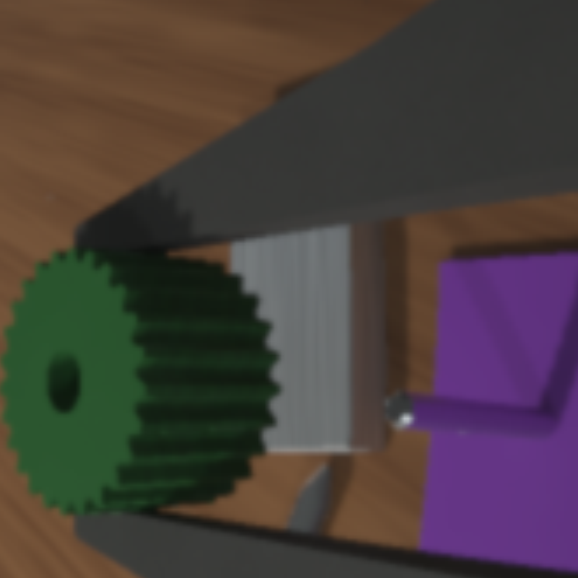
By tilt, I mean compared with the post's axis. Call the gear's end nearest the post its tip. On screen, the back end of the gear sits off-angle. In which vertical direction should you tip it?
Up

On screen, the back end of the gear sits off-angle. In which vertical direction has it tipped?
Down

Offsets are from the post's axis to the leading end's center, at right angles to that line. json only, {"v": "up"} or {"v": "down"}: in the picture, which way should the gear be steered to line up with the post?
{"v": "down"}
